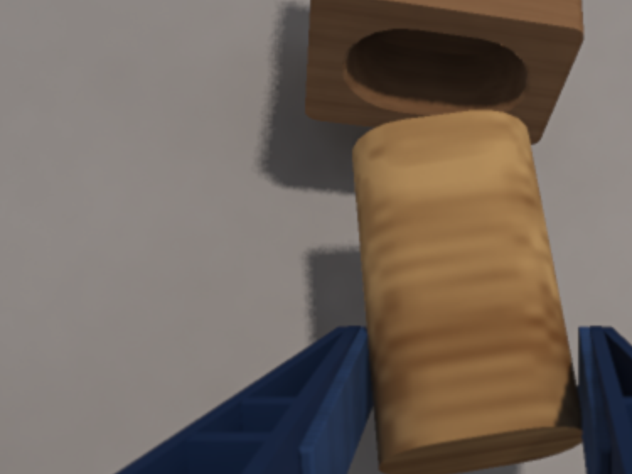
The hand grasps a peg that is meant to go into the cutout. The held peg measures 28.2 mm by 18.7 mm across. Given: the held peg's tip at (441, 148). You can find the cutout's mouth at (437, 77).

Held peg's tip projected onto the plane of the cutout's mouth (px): (443, 81)
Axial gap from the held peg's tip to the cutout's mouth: 13.4 mm
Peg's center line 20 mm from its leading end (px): (457, 261)
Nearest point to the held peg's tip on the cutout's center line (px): (435, 144)
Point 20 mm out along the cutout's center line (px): (433, 179)
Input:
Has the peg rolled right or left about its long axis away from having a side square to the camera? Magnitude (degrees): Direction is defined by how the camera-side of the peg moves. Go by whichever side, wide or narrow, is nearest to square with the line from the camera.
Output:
0 degrees
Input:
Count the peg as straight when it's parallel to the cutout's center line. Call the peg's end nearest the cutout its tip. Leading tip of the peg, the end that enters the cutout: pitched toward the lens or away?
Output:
Toward the lens
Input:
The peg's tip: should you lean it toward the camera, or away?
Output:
away
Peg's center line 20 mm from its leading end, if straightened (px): (437, 260)
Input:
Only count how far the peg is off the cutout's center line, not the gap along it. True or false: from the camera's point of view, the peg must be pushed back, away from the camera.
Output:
False
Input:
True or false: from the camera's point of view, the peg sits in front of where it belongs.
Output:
False
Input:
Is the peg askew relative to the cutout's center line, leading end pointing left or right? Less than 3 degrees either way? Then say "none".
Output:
Left
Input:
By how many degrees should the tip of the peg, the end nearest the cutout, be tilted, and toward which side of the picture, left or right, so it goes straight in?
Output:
8° to the right
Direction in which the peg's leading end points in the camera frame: [-0.16, -0.87, 0.46]
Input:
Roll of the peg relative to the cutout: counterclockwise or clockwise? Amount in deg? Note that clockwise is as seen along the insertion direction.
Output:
13 degrees counterclockwise
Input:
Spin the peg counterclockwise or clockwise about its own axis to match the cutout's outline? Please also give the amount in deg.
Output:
13 degrees clockwise
